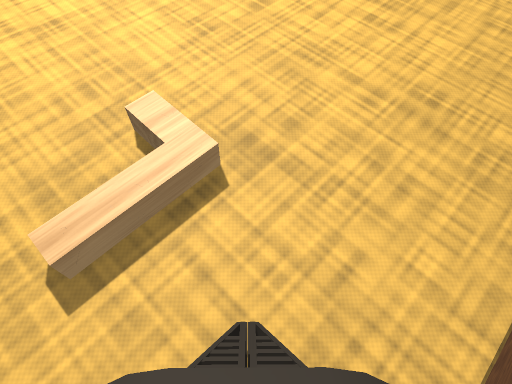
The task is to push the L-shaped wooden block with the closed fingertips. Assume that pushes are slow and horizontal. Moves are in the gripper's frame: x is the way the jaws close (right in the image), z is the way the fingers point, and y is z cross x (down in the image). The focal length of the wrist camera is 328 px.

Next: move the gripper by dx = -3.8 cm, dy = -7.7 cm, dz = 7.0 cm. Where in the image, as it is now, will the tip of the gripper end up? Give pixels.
[176, 117]

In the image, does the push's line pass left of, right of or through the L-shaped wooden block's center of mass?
Right of it

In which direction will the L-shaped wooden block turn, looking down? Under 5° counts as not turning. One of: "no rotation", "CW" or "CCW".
CCW
